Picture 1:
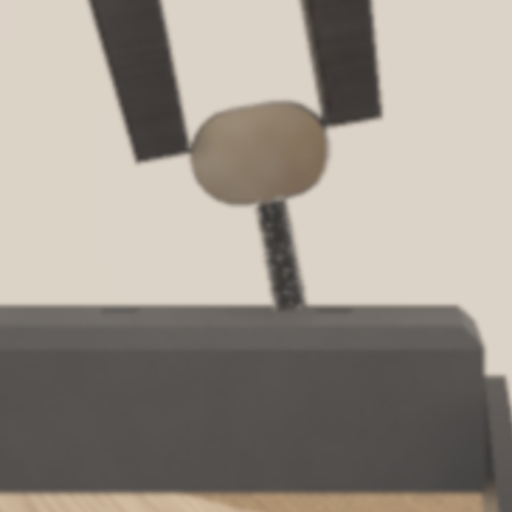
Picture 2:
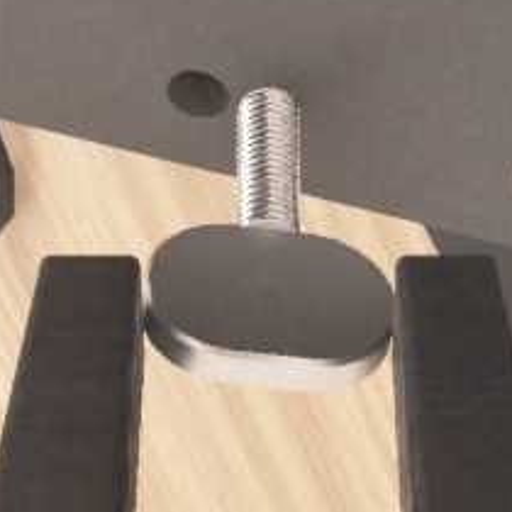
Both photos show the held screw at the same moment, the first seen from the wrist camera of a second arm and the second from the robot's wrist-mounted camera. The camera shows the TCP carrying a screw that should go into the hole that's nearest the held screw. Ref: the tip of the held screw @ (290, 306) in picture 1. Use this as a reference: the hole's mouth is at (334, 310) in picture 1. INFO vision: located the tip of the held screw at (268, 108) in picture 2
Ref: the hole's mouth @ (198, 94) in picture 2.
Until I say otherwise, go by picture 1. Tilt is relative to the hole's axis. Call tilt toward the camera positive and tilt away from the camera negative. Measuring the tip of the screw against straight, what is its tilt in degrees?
-4.7°
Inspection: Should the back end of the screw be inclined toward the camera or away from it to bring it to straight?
The back end should be inclined 4.7° away from the camera.
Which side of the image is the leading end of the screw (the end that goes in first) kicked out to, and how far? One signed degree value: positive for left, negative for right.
-10.5°
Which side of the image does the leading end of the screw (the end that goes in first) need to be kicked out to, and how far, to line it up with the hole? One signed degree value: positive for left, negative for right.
10.5°
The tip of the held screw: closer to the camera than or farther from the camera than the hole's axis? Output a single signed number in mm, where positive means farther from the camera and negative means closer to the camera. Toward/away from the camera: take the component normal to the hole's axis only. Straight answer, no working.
-0.5
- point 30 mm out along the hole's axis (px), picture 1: (334, 37)
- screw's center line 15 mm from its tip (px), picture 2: (268, 277)
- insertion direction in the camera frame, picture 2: [0.19, -0.62, 0.77]
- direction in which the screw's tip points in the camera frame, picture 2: [0.00, -0.57, 0.82]
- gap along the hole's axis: 0.5 mm
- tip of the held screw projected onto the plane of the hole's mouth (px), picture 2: (269, 103)
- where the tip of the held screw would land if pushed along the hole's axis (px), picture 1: (290, 311)
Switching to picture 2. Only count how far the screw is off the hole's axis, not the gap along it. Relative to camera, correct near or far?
Far
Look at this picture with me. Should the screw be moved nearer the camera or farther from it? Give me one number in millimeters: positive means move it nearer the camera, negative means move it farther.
-1.1 mm
